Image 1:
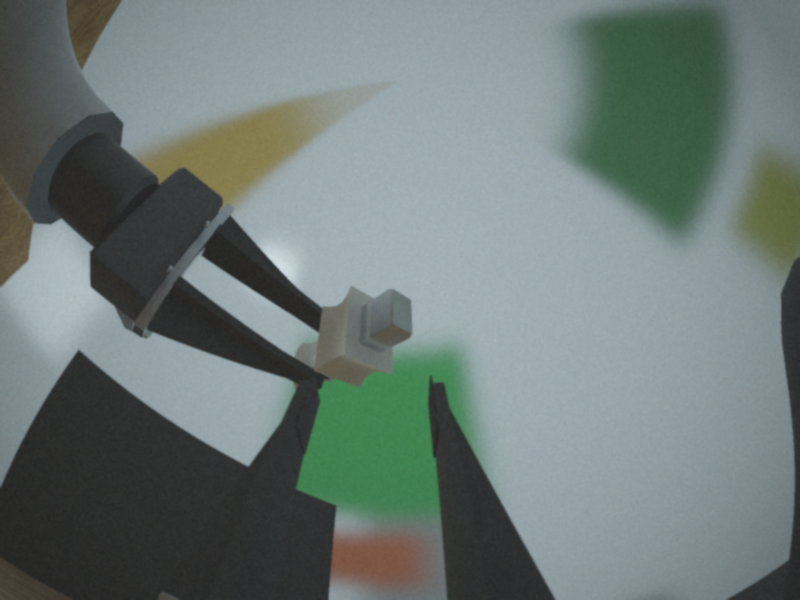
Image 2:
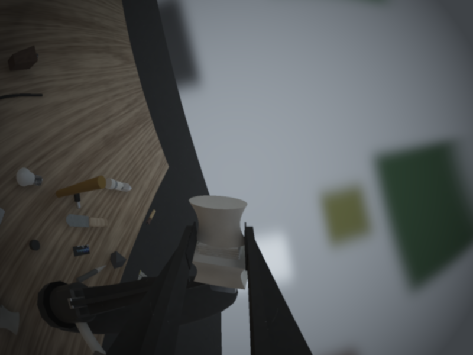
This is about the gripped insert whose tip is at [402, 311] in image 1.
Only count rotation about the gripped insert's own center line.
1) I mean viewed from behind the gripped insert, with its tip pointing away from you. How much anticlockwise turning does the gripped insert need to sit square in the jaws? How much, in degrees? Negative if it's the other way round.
10
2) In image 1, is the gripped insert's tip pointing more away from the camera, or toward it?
Toward
